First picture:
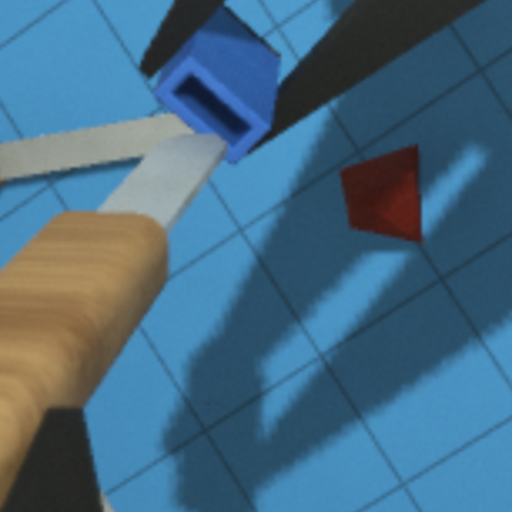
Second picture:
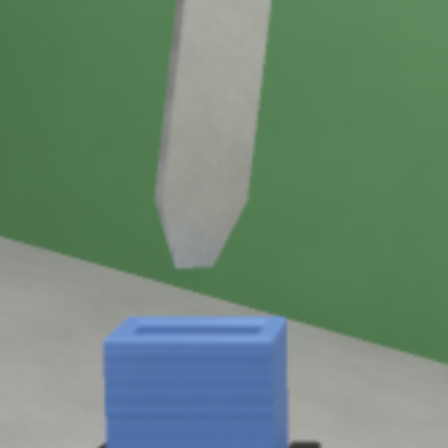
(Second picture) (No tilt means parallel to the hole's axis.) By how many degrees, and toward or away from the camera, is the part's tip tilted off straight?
2 degrees, away from the camera.

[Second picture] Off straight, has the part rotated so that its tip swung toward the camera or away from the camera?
Away from the camera

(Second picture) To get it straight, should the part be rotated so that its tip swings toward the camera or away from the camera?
Toward the camera

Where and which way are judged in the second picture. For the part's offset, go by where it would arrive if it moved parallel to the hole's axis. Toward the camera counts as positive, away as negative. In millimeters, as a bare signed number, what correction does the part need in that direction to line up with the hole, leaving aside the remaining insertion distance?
2.3

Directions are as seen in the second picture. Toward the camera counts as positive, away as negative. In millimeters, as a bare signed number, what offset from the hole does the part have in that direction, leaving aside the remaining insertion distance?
-2.3

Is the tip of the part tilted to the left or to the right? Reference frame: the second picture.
The tip is tilted to the left.

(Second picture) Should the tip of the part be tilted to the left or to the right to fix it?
The tip should be tilted to the right.

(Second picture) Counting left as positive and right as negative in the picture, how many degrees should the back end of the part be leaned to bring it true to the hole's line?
8°
